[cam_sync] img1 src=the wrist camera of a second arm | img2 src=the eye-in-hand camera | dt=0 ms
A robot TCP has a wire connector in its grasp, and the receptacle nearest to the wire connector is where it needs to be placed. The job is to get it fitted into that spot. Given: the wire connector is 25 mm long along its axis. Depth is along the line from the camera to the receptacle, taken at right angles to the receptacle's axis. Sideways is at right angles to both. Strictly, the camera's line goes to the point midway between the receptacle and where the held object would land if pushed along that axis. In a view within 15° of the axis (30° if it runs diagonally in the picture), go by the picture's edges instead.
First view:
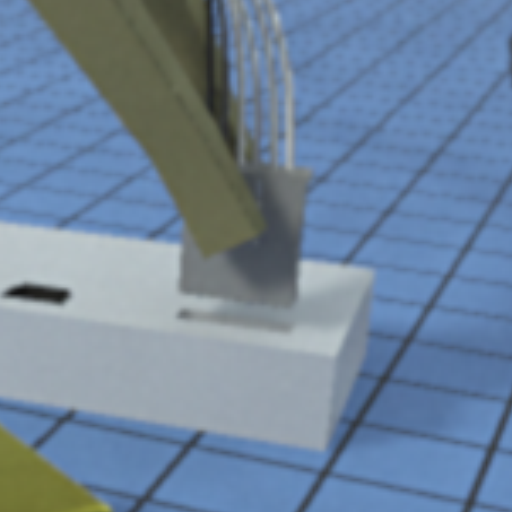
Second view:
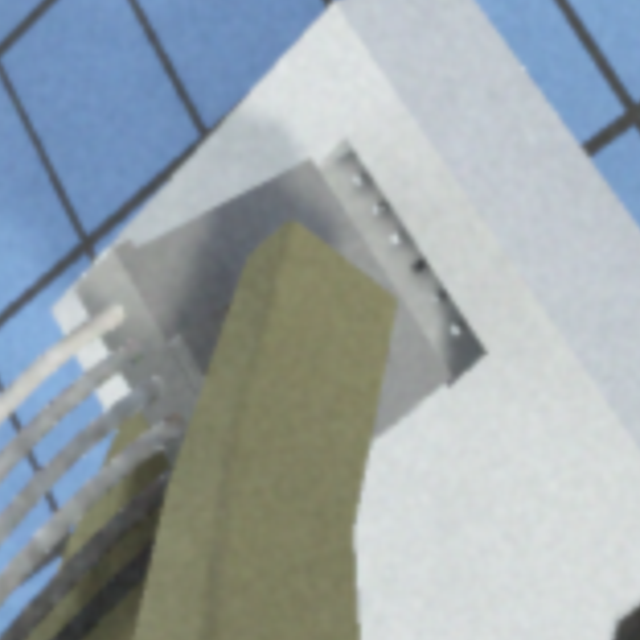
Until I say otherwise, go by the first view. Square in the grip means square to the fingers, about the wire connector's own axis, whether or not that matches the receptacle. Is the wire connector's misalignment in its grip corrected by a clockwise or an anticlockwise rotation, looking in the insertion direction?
Clockwise
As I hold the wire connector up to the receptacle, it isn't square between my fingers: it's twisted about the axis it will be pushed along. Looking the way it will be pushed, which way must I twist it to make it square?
Clockwise
